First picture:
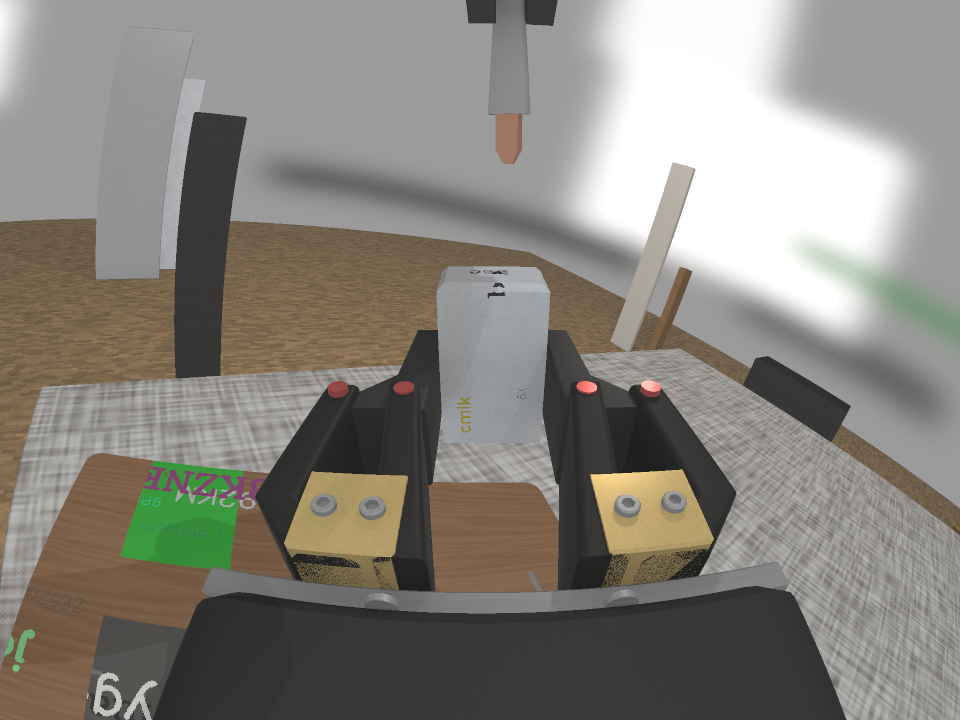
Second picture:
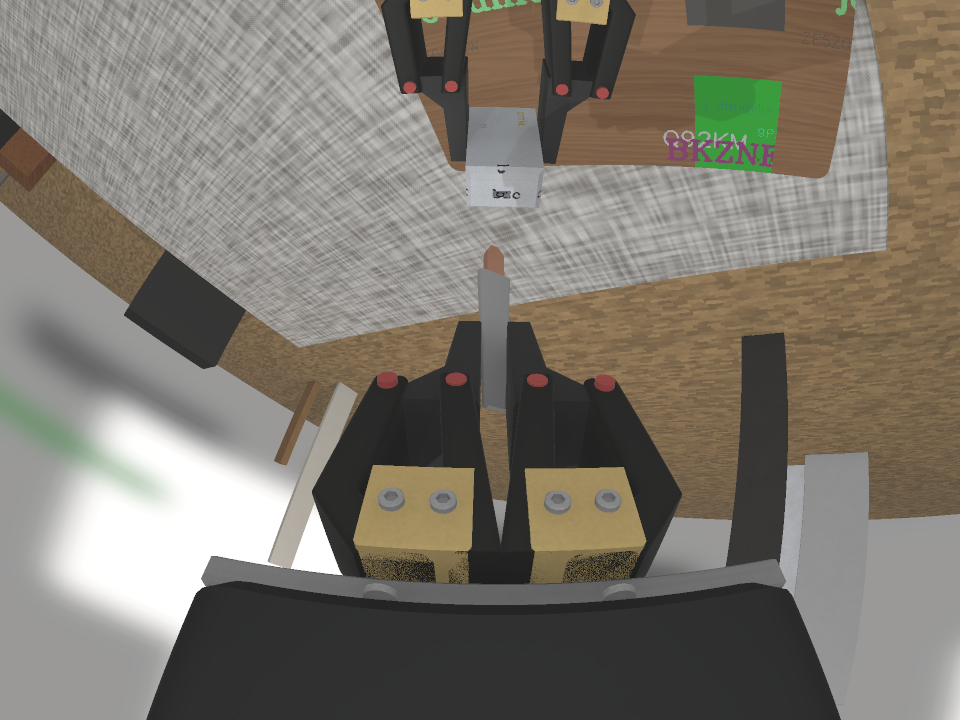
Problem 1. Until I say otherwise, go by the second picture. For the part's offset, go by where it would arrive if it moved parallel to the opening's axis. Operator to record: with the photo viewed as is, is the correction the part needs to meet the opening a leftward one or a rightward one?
Rightward
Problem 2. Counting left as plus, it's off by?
3.1 mm
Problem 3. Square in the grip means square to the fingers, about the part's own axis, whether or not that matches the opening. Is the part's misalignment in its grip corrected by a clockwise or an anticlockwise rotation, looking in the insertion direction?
Anticlockwise
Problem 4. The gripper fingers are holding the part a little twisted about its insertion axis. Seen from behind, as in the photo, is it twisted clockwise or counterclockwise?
Clockwise
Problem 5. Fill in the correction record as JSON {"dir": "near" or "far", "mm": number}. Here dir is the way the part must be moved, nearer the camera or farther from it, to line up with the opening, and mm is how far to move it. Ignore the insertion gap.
{"dir": "far", "mm": 1.3}
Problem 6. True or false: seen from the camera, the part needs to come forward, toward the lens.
False
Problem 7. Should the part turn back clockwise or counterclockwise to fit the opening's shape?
counterclockwise
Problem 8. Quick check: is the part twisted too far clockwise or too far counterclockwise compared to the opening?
clockwise
